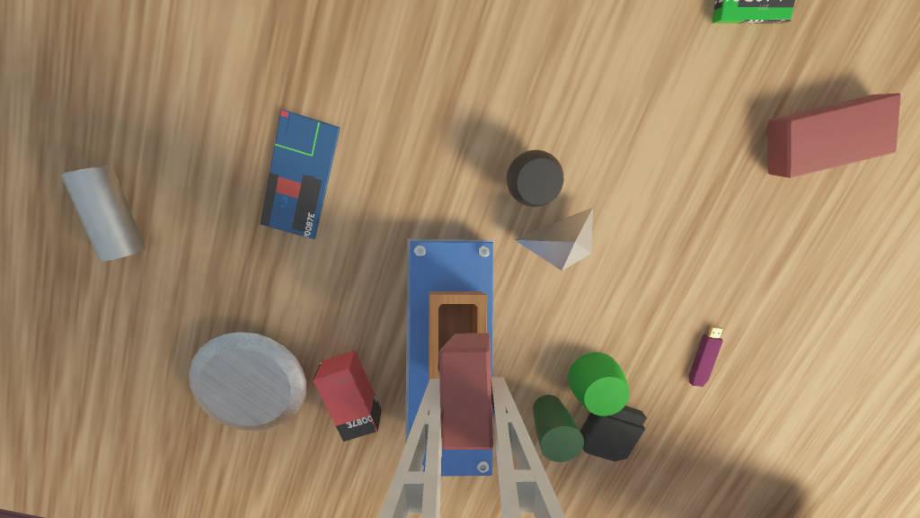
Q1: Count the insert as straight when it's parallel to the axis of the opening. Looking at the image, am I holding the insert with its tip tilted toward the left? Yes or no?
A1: No
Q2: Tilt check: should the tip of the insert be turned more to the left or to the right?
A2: left
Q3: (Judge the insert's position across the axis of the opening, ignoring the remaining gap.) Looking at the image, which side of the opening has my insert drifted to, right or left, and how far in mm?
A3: Right, 6 mm
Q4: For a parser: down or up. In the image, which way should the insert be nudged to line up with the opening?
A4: up
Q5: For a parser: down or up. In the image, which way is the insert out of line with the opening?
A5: down
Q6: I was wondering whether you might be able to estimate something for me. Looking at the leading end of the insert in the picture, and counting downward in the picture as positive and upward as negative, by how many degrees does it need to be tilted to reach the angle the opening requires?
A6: -3.4°
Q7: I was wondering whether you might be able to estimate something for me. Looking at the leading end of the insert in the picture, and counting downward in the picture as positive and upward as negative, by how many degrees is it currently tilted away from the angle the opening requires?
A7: +3.4°
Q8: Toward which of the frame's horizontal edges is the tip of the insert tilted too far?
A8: Toward the bottom edge
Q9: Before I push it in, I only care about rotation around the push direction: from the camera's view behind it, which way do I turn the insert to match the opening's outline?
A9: Clockwise
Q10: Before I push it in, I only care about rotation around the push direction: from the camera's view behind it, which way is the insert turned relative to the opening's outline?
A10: Counterclockwise
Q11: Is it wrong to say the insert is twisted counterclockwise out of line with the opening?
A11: No
